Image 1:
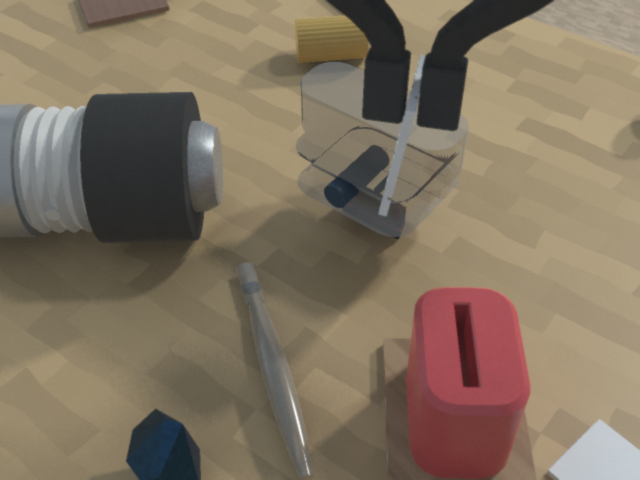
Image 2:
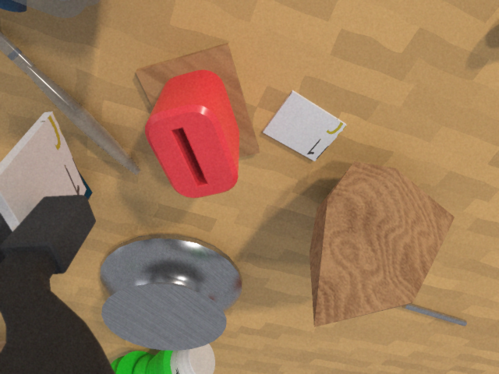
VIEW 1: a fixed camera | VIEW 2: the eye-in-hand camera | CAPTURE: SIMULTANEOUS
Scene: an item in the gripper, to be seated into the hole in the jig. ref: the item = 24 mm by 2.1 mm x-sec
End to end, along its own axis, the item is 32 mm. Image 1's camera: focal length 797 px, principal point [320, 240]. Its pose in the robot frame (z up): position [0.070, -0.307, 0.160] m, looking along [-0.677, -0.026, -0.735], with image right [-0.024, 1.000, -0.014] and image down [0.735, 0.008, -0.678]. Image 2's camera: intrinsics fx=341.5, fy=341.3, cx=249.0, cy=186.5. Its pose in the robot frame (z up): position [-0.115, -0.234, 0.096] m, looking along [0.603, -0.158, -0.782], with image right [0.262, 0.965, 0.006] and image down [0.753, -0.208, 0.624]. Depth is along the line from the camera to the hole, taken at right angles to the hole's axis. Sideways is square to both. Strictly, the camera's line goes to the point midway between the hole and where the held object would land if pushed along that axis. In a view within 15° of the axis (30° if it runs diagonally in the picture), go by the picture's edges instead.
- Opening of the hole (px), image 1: [466, 343]
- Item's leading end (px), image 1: [389, 185]
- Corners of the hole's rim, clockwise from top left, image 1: [453, 303], [469, 303], [480, 386], [463, 386]
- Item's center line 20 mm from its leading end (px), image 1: [406, 123]
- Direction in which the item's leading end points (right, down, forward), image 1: [-0.14, 0.69, 0.71]
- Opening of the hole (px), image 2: [190, 159]
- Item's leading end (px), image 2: [67, 153]
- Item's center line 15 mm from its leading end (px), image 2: [48, 184]
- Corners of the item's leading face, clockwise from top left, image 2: [44, 112], [53, 111], [86, 189], [78, 190]
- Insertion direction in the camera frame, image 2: [-0.01, -0.62, 0.78]
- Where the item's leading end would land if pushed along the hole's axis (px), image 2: [103, 105]
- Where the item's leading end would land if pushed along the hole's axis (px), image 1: [384, 260]
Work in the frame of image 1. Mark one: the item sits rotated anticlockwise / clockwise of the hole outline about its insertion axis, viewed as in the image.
clockwise
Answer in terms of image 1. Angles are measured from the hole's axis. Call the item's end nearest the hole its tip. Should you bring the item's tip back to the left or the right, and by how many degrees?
The right, 8°
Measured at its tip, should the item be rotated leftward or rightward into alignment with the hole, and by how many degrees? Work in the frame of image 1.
Rightward, 8°
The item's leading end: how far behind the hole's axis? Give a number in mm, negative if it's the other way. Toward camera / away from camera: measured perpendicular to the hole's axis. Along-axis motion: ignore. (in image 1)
24.5
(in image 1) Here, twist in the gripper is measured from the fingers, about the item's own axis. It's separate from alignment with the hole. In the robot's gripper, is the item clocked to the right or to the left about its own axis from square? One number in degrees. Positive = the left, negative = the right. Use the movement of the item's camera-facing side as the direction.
0
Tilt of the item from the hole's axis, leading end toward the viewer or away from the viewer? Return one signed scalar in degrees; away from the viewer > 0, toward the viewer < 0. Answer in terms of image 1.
-3
